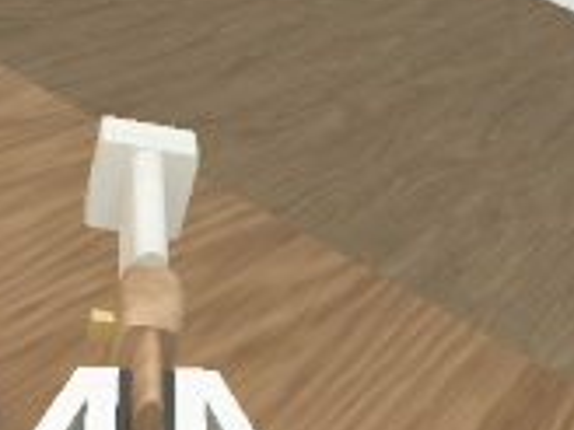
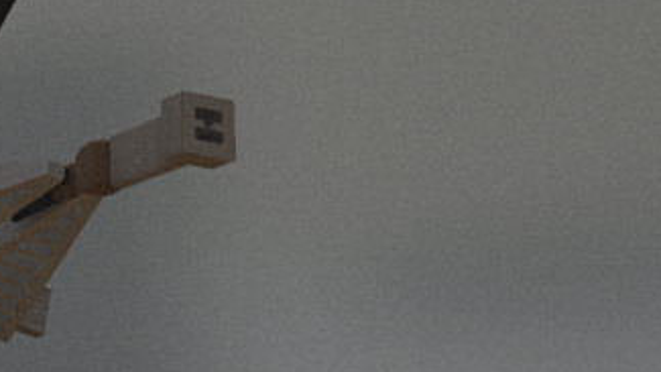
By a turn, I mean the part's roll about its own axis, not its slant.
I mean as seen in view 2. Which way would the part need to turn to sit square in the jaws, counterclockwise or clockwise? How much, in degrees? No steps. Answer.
clockwise, 11°
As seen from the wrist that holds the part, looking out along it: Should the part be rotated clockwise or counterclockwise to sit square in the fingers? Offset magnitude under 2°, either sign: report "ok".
counterclockwise
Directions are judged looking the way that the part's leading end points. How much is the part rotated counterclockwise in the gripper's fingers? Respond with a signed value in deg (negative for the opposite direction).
-11
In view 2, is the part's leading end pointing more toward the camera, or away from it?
toward
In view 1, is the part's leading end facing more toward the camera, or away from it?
away
